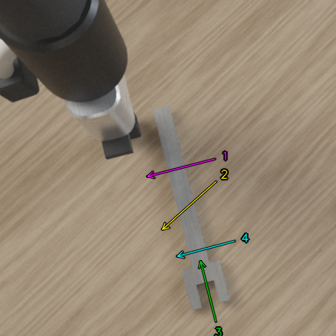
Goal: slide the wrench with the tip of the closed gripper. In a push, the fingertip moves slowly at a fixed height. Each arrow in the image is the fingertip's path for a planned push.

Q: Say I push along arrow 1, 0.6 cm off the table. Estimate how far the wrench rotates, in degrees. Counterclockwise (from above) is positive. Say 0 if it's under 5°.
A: 26
